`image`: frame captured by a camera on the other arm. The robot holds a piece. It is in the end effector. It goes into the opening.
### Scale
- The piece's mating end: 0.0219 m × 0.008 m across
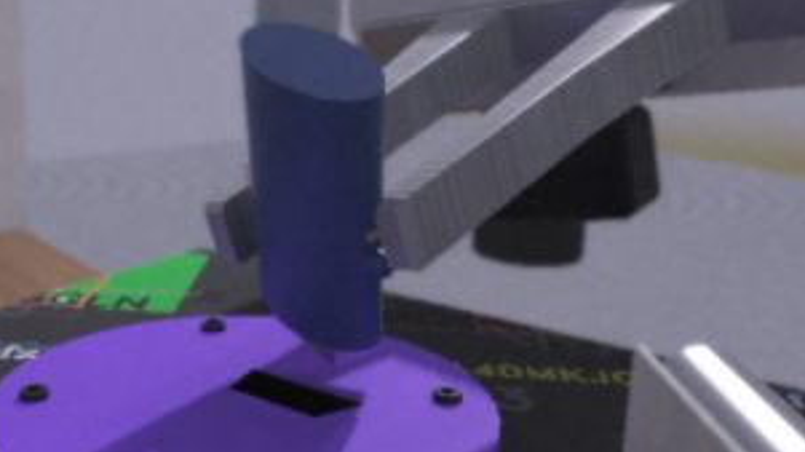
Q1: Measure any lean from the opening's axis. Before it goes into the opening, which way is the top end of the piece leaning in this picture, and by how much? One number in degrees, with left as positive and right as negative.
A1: 3°
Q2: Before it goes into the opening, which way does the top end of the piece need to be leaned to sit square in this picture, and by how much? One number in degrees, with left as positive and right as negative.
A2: -3°
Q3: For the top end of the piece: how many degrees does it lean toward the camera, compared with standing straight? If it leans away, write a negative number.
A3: +27°
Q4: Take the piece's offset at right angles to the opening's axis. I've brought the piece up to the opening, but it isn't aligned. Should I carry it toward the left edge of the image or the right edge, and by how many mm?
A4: The left edge, 5 mm
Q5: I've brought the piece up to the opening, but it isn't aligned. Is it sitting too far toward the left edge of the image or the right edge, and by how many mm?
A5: The right edge, 5 mm
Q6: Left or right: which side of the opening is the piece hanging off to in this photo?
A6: right
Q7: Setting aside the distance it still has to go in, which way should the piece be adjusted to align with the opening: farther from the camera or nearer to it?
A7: Nearer
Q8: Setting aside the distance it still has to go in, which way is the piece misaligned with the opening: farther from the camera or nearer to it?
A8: Farther
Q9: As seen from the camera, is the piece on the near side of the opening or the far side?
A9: far
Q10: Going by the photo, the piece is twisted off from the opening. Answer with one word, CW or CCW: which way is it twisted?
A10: CW
